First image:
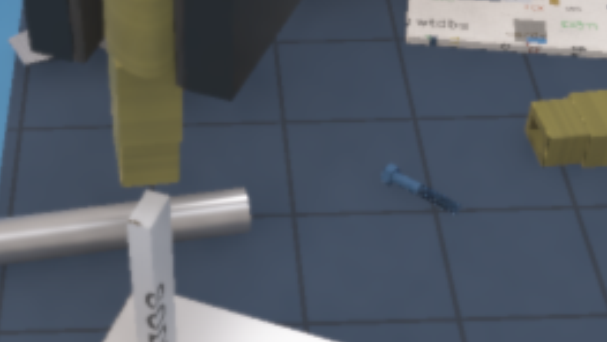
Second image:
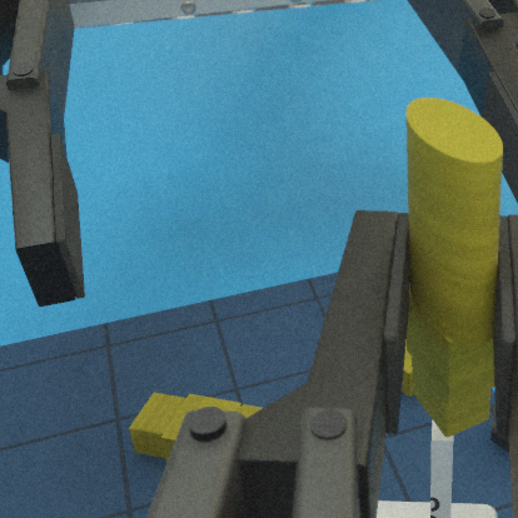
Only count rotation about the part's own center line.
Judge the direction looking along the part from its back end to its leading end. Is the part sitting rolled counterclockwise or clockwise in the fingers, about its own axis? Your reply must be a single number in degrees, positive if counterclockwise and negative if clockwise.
31

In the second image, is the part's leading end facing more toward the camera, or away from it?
Away
